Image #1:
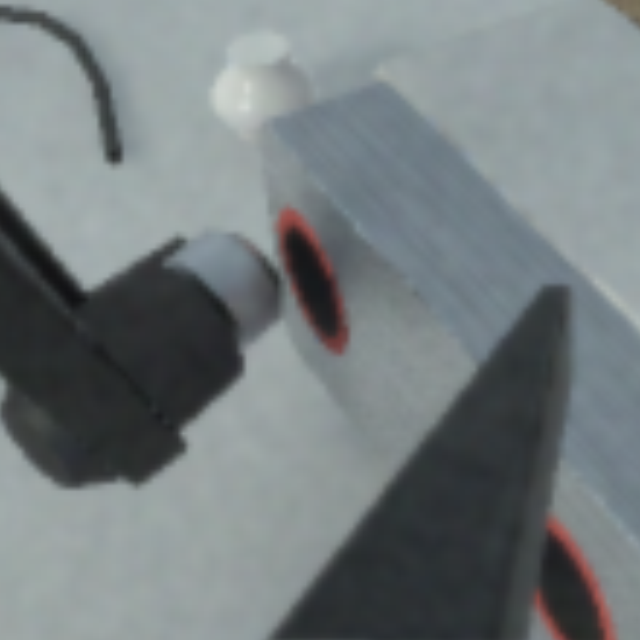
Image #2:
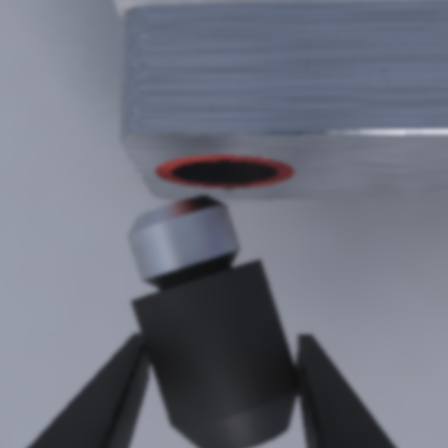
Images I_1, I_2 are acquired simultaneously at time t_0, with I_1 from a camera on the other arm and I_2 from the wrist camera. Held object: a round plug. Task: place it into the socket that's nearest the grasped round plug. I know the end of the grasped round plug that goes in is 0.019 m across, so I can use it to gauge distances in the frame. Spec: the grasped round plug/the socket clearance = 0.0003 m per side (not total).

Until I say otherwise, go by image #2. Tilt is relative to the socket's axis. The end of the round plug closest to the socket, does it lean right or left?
It leans left.

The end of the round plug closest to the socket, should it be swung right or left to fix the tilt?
It should be swung right.

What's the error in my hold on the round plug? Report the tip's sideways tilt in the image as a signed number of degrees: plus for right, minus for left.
-18°

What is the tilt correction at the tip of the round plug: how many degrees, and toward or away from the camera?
8° away from the camera

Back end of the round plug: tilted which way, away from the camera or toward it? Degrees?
Away from the camera, 8°

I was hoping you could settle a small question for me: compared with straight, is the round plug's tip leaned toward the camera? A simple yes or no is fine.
Yes

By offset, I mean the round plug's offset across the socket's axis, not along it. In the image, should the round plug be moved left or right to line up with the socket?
Right
